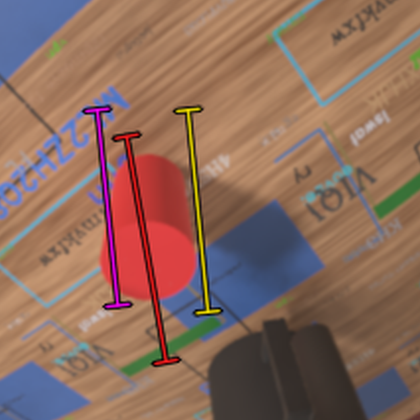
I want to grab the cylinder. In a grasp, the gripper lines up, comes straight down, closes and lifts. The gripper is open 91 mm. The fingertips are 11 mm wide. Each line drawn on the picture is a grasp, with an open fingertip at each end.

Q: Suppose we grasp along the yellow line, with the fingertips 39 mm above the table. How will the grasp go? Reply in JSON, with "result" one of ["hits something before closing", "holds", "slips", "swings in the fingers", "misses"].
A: {"result": "slips"}
